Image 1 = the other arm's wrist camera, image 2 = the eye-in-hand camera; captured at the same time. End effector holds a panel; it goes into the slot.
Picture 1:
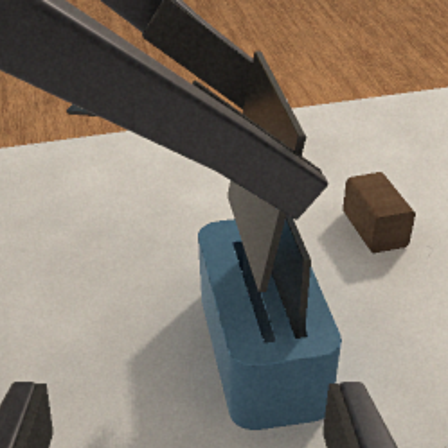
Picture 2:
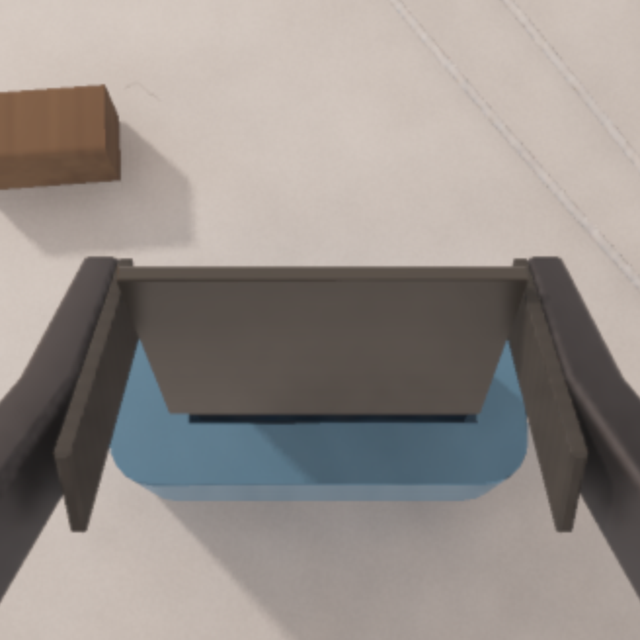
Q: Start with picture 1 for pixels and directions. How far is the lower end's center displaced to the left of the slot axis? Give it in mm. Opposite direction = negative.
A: 2.4
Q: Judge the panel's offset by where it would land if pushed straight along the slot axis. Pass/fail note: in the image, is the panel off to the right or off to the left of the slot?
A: Off to the left
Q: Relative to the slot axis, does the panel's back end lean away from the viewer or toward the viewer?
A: Away
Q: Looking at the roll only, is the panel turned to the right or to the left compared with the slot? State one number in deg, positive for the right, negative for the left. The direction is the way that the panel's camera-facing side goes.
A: 0
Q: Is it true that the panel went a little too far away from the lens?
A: Yes
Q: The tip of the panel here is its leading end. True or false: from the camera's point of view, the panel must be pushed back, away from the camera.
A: False
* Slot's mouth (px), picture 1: (252, 287)
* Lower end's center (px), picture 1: (245, 241)
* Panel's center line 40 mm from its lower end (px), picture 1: (275, 101)
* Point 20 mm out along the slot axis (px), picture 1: (253, 231)
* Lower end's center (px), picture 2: (324, 408)
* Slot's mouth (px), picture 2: (333, 413)
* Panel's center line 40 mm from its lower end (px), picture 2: (322, 285)
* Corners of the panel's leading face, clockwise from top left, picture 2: (171, 402), (478, 402), (479, 414), (170, 414)
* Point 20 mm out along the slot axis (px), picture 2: (333, 389)
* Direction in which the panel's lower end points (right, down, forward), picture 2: [0.00, 0.45, 0.90]
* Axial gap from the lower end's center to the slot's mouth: 16.1 mm
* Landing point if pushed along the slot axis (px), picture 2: (325, 425)
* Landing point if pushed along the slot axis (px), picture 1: (245, 286)
